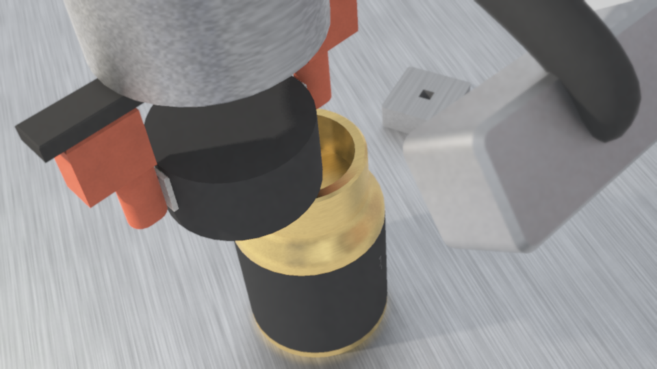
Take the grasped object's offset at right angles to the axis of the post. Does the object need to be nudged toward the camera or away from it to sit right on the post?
Away from it
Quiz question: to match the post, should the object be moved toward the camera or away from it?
Away from it
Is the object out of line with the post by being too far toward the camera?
Yes
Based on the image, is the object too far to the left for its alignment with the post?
Yes
